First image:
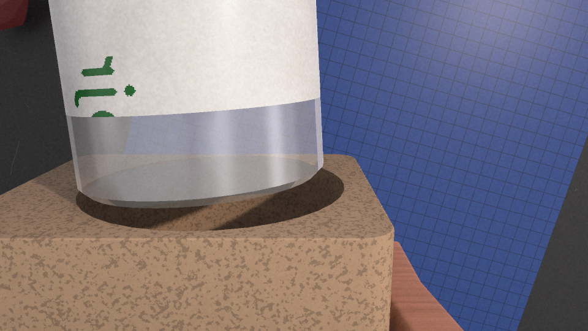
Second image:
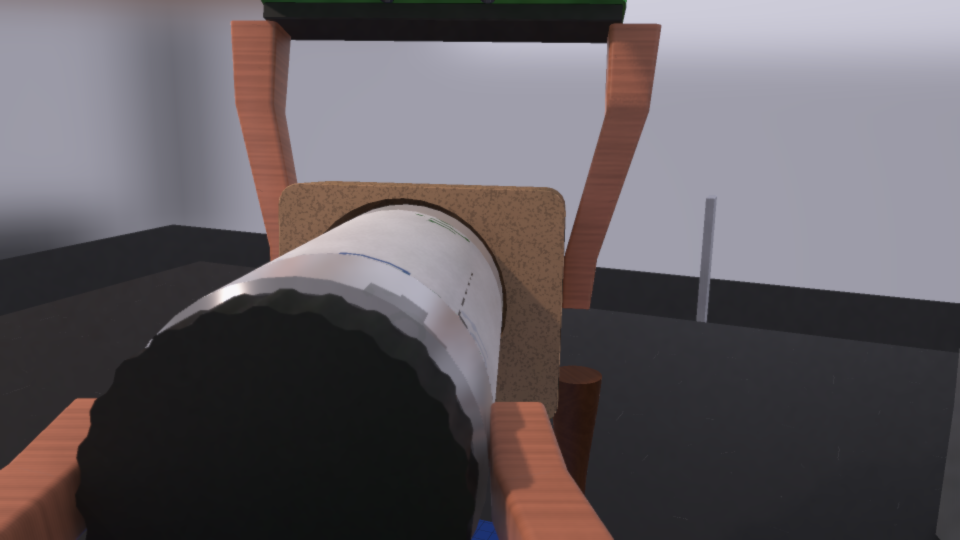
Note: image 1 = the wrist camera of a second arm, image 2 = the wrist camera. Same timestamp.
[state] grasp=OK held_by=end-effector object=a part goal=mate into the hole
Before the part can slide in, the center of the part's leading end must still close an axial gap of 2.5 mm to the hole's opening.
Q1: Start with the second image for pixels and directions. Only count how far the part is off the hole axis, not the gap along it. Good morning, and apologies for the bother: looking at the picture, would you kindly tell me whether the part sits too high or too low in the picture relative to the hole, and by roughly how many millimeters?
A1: Too high, by 1.7 mm
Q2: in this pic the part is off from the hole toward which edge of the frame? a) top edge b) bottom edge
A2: a
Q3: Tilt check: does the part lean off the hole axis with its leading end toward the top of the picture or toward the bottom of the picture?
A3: Up
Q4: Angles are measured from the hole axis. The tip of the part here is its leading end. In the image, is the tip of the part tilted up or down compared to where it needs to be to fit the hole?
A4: up
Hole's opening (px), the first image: [215, 183]
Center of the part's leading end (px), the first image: [206, 176]
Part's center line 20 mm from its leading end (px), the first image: [198, 97]
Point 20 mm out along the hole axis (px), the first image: [212, 107]
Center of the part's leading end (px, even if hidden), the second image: [406, 299]
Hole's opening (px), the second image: [402, 303]
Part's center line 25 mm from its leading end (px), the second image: [394, 318]
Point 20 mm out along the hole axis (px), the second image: [388, 315]
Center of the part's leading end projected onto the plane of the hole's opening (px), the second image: [408, 298]
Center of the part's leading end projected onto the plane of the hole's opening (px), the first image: [206, 185]
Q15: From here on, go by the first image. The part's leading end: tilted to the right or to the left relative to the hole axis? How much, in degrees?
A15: Right, 2.9°
